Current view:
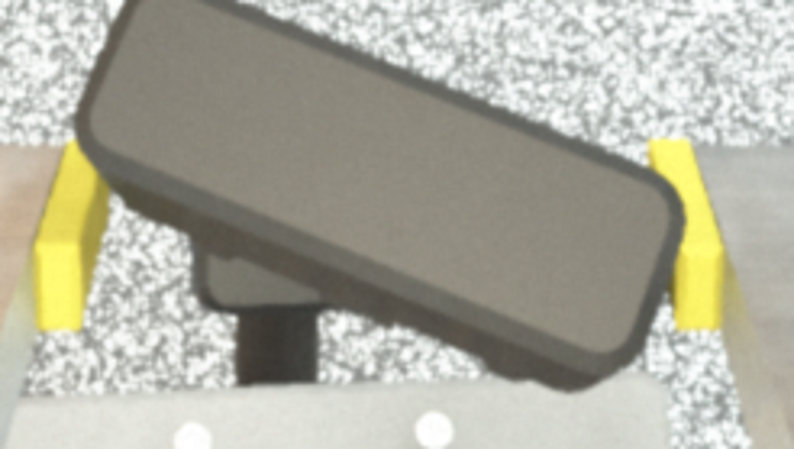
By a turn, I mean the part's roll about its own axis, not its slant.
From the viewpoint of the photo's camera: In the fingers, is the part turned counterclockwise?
no
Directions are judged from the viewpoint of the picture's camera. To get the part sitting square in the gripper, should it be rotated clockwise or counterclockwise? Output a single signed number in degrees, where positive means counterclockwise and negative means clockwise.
+22
